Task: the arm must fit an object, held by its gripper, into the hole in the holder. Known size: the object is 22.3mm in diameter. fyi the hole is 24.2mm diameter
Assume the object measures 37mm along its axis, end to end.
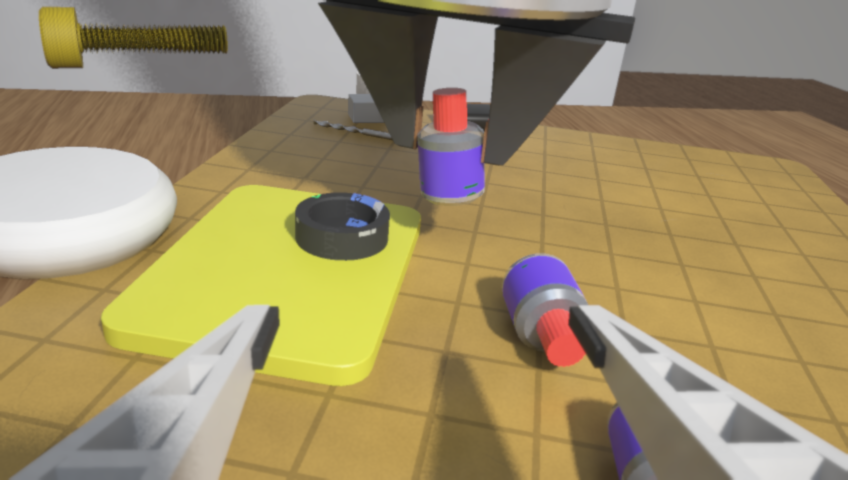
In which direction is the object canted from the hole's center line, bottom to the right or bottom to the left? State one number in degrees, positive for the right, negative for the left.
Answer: 7.8

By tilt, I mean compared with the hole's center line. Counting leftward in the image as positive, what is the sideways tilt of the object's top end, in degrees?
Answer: 7.8°
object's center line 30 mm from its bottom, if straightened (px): [462, 112]
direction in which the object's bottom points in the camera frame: [0.05, 0.90, 0.44]
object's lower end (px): [452, 195]

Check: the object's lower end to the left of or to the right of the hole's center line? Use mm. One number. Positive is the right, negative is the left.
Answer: 38.0
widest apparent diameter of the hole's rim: 69 px
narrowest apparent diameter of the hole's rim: 29 px
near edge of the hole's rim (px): [339, 226]

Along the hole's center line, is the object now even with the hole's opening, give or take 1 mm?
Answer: no
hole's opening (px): [342, 211]
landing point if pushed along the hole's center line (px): [449, 218]
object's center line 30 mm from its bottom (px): [449, 111]

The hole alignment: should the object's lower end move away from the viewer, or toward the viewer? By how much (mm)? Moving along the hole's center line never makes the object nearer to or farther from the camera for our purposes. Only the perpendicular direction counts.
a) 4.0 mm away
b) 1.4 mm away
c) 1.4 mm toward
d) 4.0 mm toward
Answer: c

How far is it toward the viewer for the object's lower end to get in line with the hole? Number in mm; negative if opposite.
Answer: 1.4
